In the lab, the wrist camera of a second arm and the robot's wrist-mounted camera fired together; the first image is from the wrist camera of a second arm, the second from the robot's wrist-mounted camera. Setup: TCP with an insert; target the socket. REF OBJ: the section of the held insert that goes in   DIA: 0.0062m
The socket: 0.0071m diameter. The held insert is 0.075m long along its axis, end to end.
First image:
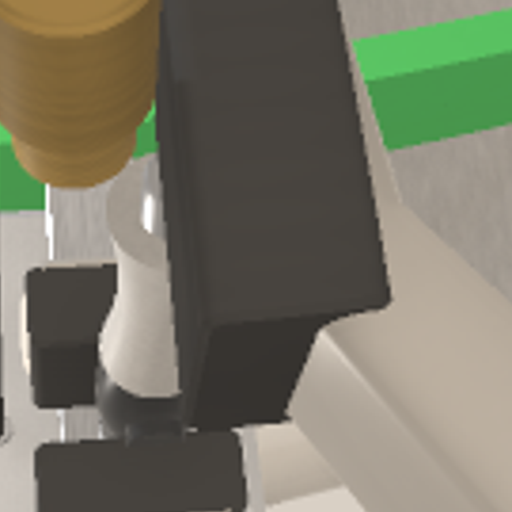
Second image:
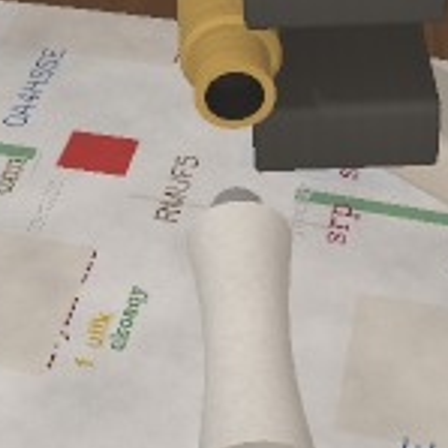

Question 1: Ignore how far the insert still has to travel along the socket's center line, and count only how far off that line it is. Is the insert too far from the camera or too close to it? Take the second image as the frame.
Too far from the camera, by 9 mm.

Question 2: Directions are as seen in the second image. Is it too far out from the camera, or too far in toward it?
Too far out from the camera, 9 mm.

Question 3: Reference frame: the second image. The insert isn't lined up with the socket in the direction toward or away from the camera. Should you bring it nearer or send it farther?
Nearer

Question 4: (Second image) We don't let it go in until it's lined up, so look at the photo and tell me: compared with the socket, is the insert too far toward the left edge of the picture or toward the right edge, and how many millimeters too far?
Toward the left edge, 1 mm

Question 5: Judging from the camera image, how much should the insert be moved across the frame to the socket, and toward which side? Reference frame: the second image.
1 mm toward the right
